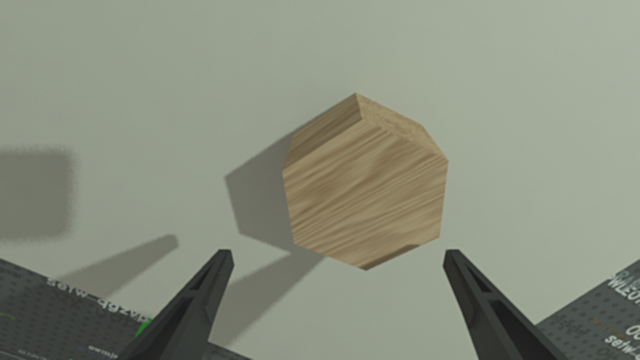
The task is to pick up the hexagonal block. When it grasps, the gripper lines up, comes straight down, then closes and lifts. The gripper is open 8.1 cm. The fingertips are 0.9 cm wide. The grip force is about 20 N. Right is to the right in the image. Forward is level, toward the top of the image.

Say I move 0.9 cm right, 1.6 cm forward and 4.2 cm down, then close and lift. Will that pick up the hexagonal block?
Yes.
